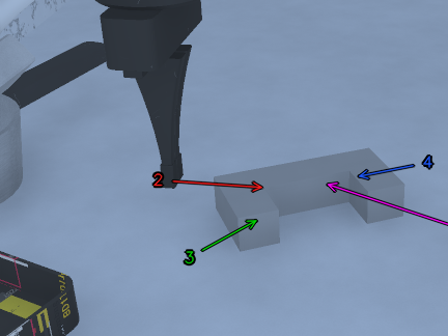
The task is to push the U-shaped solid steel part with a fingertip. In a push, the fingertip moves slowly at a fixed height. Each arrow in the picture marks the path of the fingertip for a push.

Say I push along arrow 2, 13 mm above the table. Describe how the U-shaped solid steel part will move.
It slides, and turns counterclockwise by about 15° (seen from above).
